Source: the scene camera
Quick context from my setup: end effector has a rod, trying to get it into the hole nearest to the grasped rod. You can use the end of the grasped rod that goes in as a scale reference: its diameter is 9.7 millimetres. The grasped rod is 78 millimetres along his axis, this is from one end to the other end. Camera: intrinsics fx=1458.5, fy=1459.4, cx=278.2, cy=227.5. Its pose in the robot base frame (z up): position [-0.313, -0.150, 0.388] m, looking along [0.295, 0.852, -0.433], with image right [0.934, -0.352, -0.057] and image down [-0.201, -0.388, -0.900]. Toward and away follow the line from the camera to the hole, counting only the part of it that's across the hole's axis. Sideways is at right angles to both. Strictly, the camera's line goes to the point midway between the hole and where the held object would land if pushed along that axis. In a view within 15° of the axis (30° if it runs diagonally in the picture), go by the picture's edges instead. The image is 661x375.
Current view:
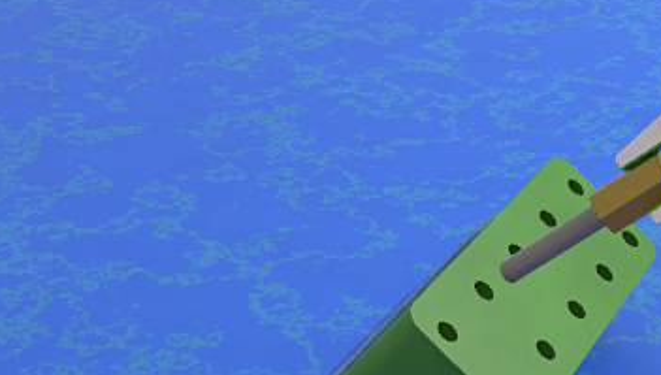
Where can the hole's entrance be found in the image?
(447,331)
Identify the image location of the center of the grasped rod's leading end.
(505,274)
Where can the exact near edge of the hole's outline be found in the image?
(442,337)
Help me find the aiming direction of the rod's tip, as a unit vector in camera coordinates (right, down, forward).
[-0.73, 0.52, 0.45]
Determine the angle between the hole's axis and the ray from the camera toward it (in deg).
52 degrees
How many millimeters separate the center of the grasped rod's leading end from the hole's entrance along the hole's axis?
42.9 mm
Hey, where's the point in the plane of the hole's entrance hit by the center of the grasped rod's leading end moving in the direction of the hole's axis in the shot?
(444,333)
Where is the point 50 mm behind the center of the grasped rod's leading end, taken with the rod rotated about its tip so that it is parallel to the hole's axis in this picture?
(583,198)
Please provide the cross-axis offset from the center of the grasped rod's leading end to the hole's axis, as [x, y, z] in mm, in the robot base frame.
[2.1, 1.1, -0.4]
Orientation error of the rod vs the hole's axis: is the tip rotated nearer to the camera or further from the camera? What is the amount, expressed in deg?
nearer, 14 degrees
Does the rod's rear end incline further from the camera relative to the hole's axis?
yes
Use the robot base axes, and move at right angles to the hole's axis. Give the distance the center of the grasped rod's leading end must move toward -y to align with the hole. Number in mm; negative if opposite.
-1.1
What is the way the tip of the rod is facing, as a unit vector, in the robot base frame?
[-0.66, 0.44, -0.62]
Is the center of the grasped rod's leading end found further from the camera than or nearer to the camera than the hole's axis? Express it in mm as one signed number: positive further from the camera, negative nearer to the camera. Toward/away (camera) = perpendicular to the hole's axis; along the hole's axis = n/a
-2.4
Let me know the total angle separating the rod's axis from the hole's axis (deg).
18 degrees
